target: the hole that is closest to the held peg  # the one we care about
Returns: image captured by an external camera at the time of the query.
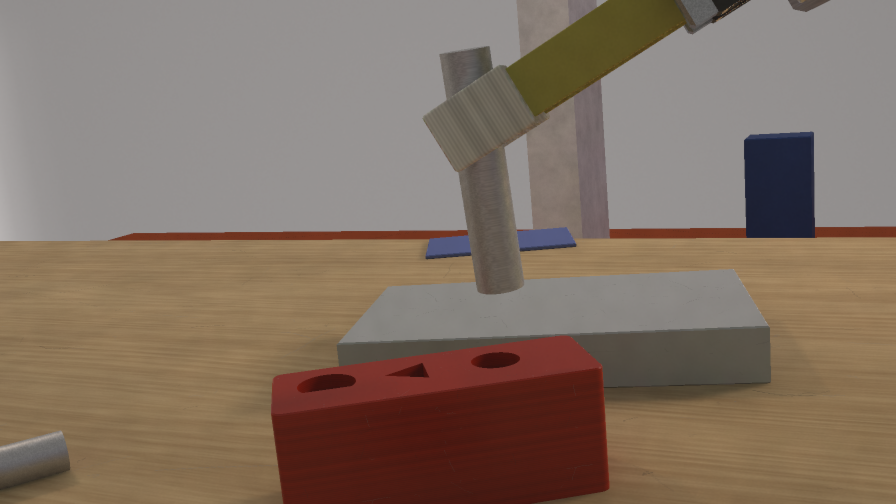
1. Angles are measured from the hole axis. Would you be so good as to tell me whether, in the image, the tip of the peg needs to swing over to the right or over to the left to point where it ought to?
It needs to swing 4° over to the left.

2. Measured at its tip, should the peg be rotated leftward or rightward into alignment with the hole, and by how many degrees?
Leftward, 4°

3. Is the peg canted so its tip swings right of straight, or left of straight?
Right

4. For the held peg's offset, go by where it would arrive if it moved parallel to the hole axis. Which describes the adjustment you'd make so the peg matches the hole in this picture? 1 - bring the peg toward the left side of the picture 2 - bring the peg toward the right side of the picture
1

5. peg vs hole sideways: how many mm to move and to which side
3 mm, left

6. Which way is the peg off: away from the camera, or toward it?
toward

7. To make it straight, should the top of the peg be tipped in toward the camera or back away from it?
It should be tipped 2 degrees back away from the camera.

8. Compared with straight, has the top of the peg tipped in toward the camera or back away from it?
It has tipped 2 degrees in toward the camera.
